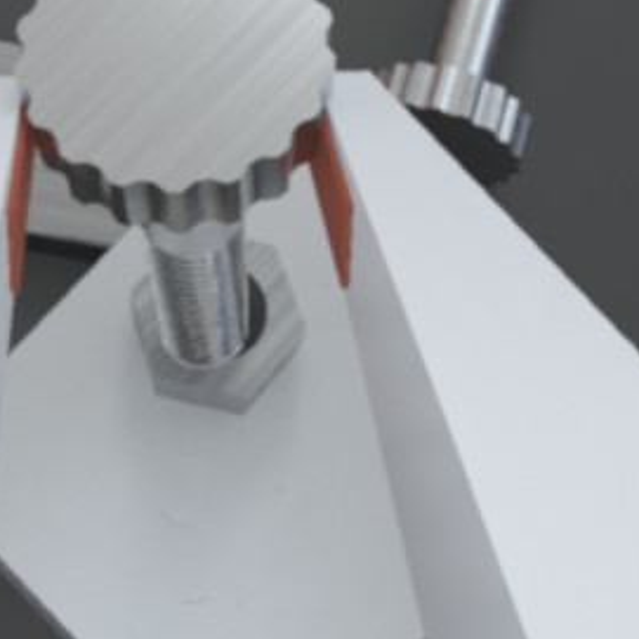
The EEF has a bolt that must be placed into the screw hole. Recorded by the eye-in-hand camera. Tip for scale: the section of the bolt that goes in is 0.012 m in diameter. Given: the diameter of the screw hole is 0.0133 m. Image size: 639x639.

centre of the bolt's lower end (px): (202, 326)
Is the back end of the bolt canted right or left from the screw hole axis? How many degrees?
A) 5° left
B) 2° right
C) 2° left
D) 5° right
A
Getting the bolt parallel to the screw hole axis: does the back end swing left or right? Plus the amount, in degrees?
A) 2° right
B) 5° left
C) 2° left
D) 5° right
D
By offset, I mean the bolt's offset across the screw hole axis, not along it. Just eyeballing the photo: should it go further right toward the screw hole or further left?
It should go further right.
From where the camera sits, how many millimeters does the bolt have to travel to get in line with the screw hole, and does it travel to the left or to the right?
1.6 mm, to the right
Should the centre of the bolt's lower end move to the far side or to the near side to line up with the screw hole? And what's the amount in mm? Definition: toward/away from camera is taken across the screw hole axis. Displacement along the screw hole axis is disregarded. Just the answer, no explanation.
3.0 mm to the far side
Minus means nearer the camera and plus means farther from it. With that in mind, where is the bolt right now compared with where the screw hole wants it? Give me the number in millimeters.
-3.0 mm
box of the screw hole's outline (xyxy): [168, 261, 267, 360]
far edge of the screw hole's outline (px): (225, 261)
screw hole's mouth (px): (217, 309)
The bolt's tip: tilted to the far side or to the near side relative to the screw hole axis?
near side
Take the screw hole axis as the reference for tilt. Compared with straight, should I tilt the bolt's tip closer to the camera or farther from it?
Farther from the camera.
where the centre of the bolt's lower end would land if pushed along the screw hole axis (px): (202, 329)
